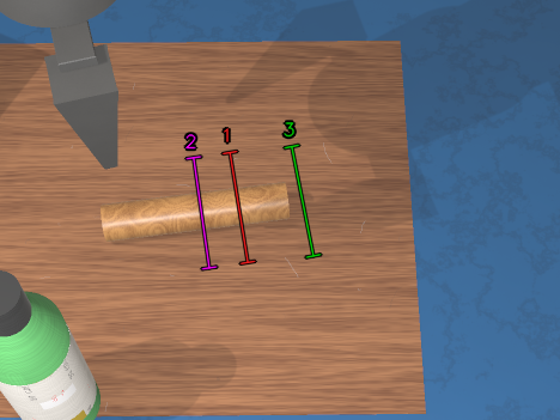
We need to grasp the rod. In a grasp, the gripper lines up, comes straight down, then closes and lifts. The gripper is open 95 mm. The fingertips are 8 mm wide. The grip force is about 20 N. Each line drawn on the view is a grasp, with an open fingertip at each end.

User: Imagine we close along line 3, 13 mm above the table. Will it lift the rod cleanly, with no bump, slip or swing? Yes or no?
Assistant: No
